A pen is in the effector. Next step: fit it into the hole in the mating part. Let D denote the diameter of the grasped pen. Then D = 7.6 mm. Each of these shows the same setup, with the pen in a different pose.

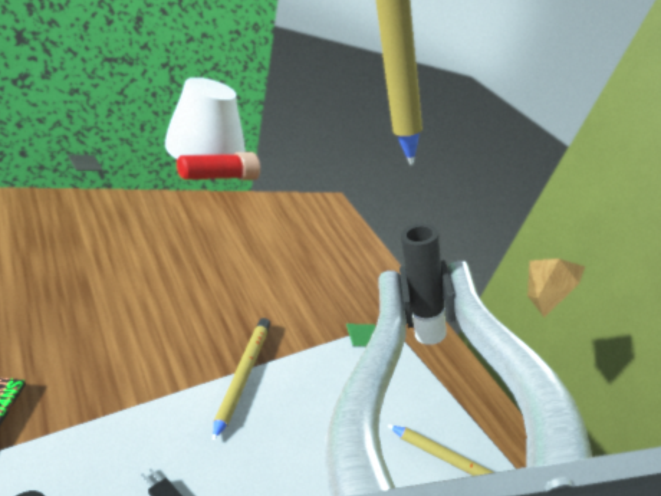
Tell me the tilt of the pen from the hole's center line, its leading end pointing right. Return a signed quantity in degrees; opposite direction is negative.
0
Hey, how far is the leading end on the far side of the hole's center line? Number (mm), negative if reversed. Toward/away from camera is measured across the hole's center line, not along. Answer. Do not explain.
0.0
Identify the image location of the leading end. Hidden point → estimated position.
[411, 164]

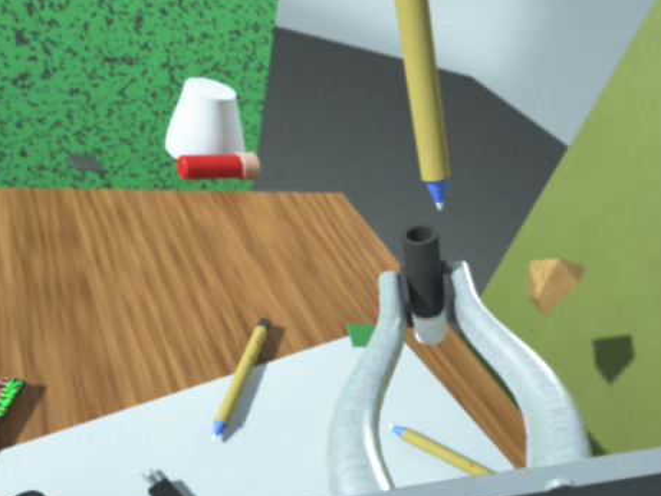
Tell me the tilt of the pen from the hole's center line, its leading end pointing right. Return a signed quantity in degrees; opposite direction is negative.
+3
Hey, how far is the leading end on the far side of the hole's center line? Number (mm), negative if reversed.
-6.0
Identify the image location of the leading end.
[440, 209]

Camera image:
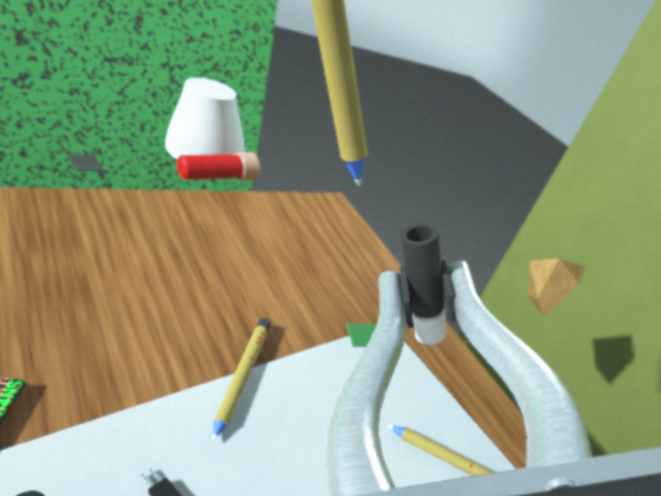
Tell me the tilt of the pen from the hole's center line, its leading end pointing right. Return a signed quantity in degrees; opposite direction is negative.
-2
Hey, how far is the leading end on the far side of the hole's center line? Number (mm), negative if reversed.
+11.2
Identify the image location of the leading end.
[359, 184]

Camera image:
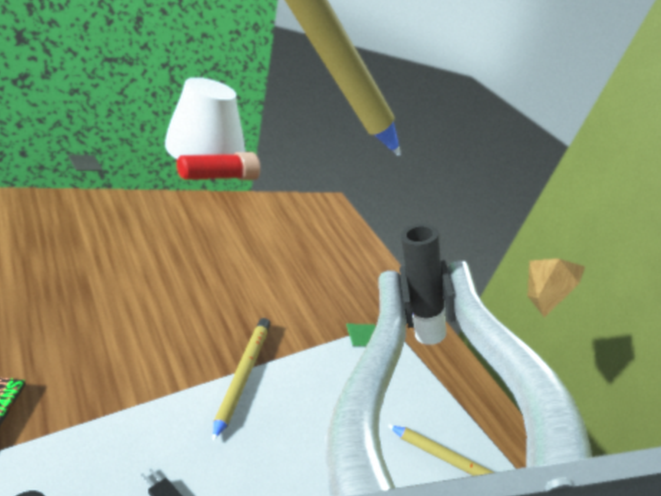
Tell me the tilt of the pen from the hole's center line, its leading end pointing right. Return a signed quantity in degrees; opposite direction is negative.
+22
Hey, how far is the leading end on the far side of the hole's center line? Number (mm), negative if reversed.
-1.8
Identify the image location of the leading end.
[399, 154]

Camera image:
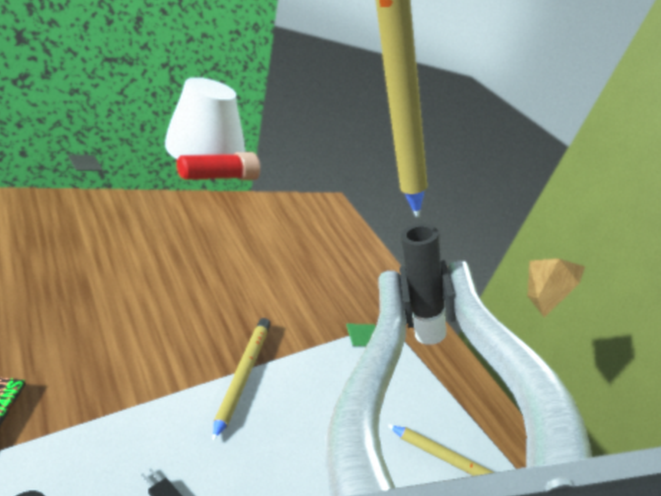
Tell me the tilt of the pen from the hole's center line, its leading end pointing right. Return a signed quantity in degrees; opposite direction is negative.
0
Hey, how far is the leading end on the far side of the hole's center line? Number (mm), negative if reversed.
-1.4
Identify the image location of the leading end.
[417, 216]

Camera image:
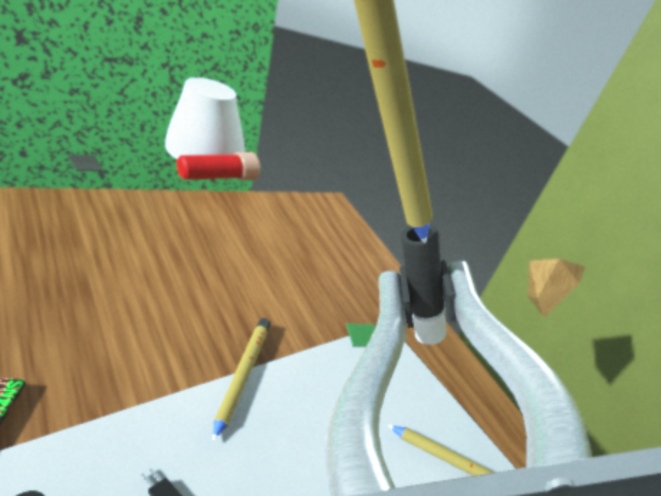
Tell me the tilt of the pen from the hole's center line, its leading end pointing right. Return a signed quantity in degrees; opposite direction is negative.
+4
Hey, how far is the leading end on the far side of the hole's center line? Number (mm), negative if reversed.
-4.9
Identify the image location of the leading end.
[424, 241]

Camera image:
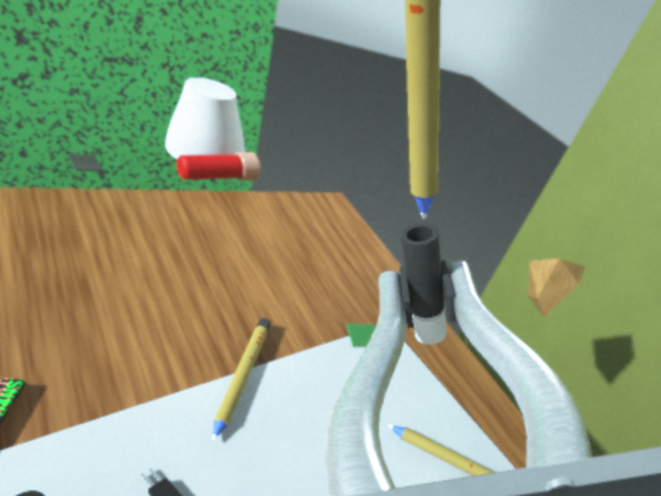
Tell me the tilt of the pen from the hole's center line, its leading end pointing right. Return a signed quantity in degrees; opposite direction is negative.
-5
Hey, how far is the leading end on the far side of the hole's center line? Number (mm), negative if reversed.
-1.3
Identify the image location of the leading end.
[424, 218]

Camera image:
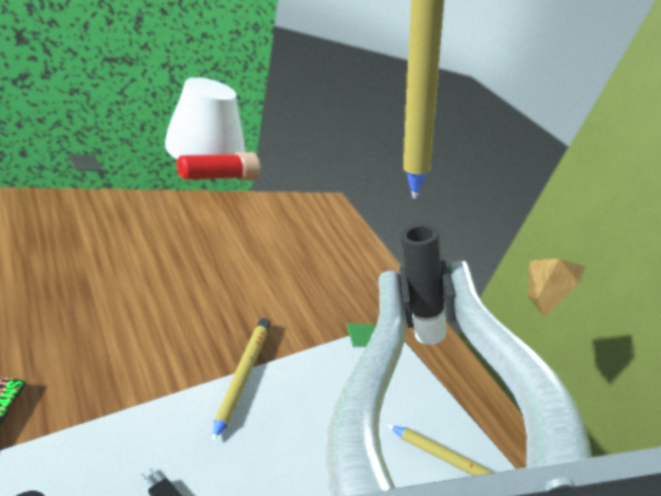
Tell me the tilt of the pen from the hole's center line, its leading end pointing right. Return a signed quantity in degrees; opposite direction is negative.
-9
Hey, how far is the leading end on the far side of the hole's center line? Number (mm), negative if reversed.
+3.7
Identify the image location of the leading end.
[414, 197]
